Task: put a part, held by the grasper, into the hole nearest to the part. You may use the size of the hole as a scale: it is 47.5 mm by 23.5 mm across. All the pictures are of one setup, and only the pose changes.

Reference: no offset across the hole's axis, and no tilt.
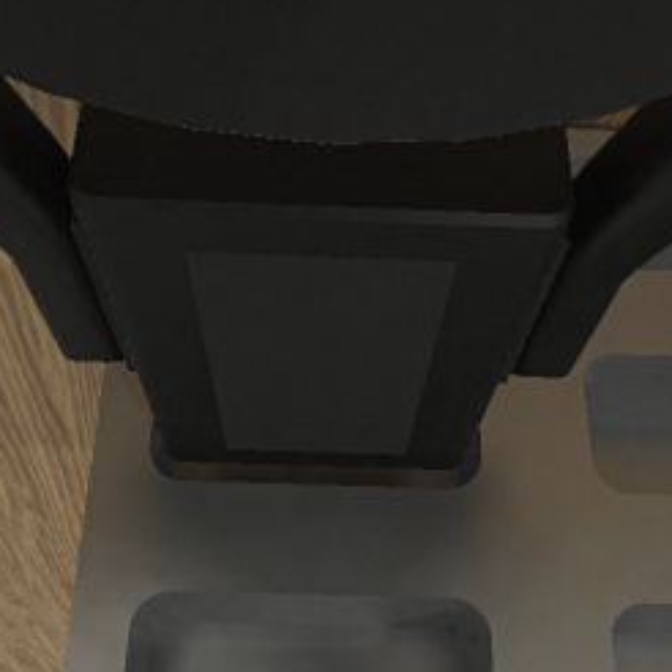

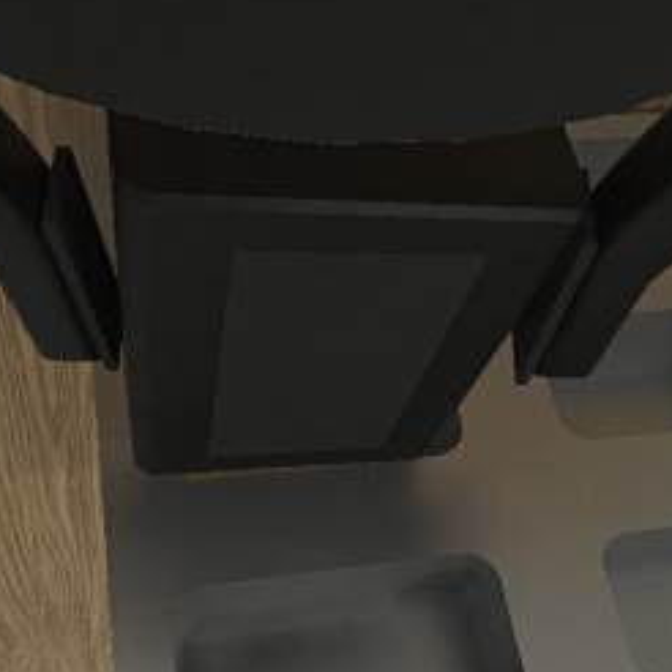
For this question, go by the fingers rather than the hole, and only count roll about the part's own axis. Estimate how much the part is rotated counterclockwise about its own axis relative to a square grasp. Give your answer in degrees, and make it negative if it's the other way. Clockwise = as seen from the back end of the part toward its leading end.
11.2
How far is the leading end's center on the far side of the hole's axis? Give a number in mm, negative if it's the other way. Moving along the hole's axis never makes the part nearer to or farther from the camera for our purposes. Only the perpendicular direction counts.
-5.9
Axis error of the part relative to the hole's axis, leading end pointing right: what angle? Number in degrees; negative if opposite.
-6.4

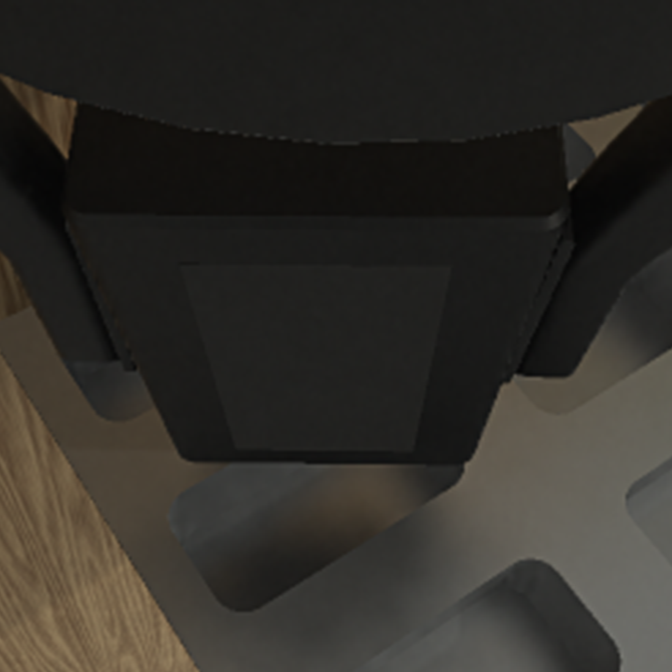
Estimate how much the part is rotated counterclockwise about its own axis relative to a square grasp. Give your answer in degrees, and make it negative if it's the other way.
0.0
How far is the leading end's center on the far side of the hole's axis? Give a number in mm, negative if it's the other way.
5.6
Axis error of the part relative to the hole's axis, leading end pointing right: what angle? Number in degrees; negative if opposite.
2.5

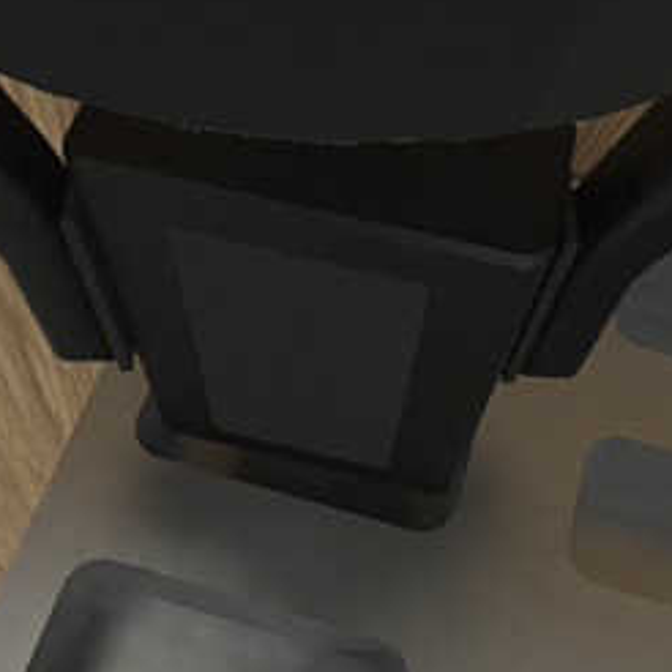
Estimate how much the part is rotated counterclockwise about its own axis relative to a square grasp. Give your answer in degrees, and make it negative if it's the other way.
-13.1
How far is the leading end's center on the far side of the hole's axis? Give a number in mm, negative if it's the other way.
2.0
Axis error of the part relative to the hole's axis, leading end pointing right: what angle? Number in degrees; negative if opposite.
0.0

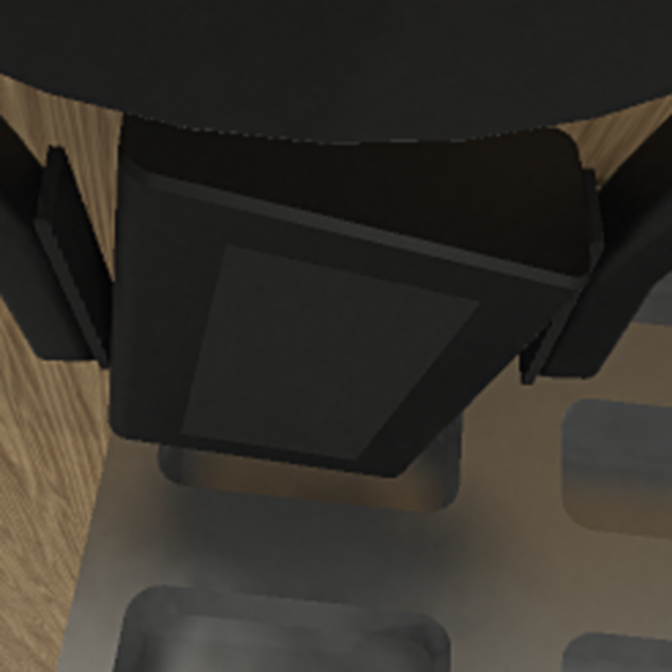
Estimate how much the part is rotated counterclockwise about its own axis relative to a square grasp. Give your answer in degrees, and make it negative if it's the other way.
-0.3
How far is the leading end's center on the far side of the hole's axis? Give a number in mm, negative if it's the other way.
-1.0
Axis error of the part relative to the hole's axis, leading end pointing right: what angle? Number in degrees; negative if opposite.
-15.0

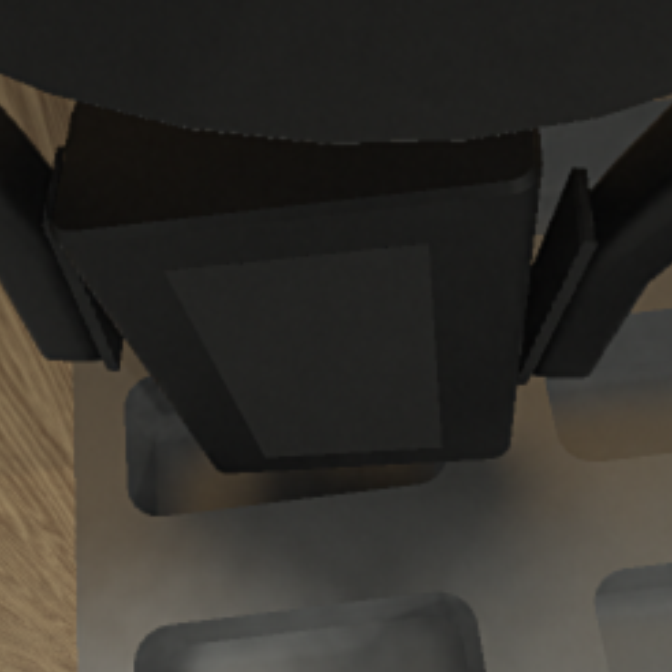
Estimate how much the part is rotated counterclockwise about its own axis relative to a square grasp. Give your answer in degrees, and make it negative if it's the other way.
-0.4
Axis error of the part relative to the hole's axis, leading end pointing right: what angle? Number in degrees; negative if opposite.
6.2

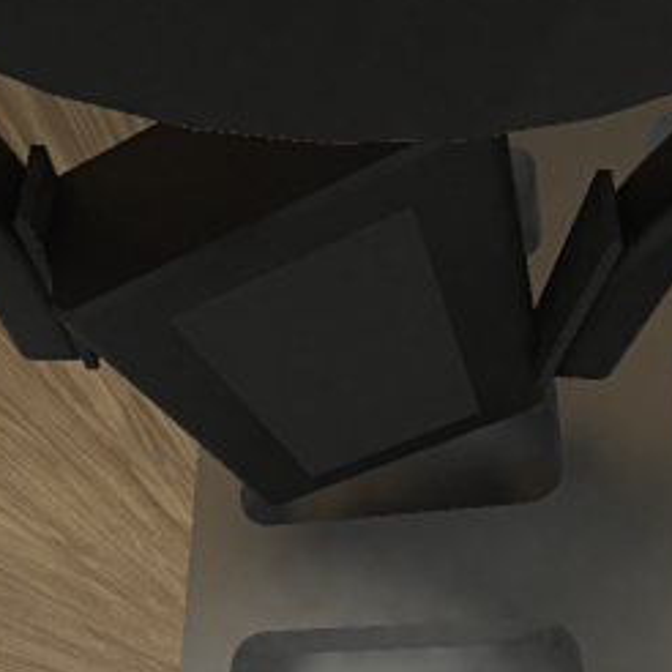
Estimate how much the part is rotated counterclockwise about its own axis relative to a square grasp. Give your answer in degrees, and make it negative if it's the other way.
14.7
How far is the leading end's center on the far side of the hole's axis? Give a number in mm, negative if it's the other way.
3.4
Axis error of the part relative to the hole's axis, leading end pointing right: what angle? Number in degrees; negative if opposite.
4.0

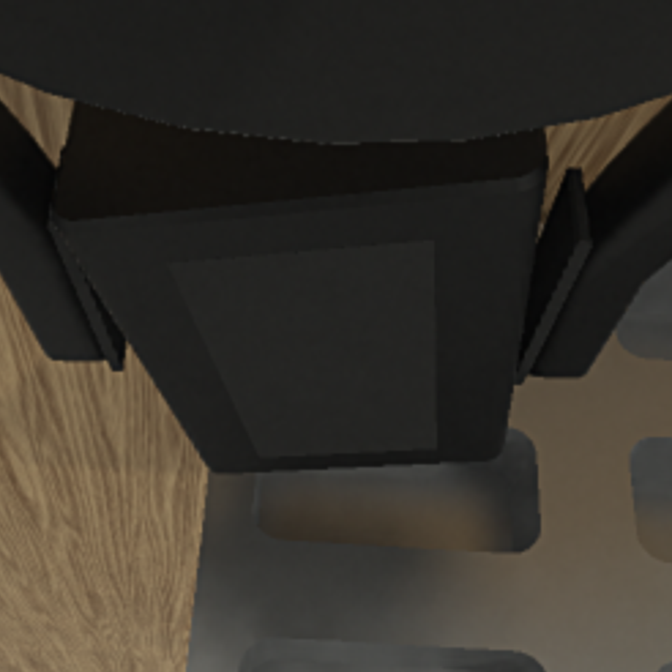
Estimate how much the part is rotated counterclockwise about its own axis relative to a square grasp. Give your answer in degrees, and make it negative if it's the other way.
-0.1
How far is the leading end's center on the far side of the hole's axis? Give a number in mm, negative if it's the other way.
0.2
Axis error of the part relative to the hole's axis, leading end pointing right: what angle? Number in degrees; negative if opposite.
10.8
